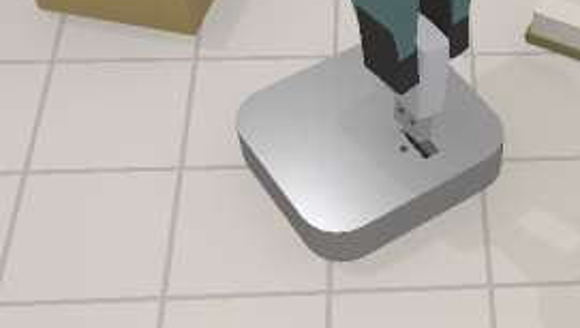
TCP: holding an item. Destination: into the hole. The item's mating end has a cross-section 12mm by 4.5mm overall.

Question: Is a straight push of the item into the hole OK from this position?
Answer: No. Swing the item's top 4 deg left and 3 deg to the near side, pivoting on its bottom. Twist it 2 deg clockwise, as seen from its top. Shift the item 2.1 mm right and 2.9 mm to the near side. Then guide it straight in.
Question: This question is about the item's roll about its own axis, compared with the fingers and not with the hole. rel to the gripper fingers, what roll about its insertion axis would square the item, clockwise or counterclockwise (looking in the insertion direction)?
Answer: counterclockwise
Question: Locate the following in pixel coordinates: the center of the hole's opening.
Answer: (419, 140)
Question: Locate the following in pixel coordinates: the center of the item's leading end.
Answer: (412, 127)
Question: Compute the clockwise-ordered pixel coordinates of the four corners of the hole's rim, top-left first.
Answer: (399, 130), (415, 122), (440, 151), (424, 159)
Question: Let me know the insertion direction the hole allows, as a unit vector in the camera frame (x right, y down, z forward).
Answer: [-0.06, 0.59, 0.81]
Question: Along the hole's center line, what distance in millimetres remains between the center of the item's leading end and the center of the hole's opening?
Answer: 2.5 mm
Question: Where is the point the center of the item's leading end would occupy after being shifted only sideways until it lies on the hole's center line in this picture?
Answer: (419, 135)
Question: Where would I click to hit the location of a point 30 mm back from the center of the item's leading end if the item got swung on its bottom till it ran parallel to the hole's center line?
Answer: (410, 51)
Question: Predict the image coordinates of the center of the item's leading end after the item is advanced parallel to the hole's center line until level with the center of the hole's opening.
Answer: (412, 133)
